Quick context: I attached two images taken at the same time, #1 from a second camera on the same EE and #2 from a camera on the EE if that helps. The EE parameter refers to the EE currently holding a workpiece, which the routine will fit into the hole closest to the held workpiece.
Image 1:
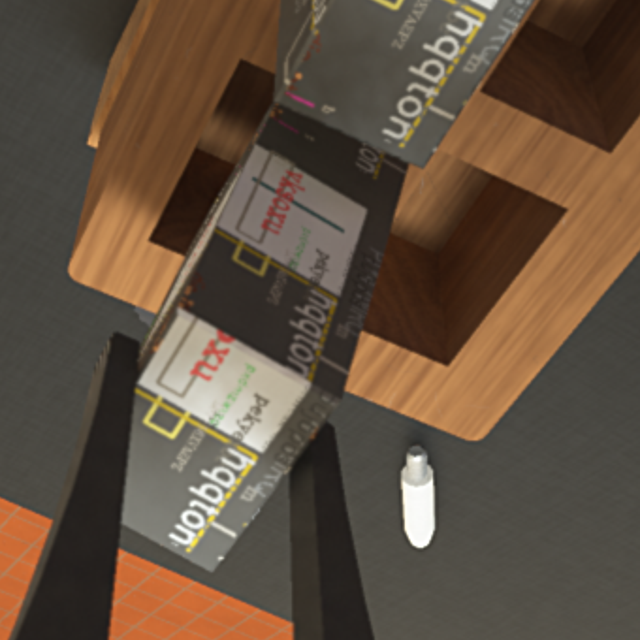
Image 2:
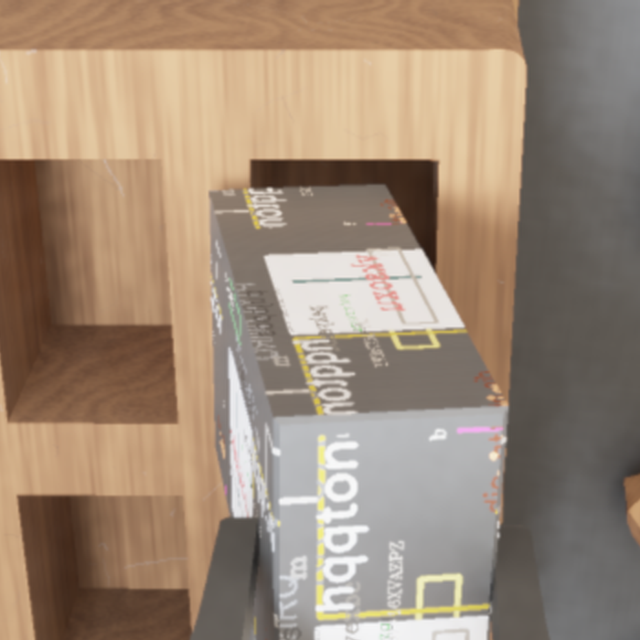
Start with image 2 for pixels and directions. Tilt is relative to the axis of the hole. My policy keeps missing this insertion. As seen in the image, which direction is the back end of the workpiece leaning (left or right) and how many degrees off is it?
Right, 11 degrees

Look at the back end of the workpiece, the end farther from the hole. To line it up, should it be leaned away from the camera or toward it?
Away

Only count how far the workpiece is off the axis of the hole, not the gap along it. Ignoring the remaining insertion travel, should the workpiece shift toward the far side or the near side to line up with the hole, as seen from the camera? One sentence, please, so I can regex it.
It should shift toward the near side.

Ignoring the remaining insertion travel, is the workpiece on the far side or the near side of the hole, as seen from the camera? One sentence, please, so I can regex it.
It is on the far side.

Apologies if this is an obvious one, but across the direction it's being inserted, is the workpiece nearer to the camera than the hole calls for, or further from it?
further

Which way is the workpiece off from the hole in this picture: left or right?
left

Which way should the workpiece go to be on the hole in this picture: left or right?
right

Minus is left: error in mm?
-6 mm
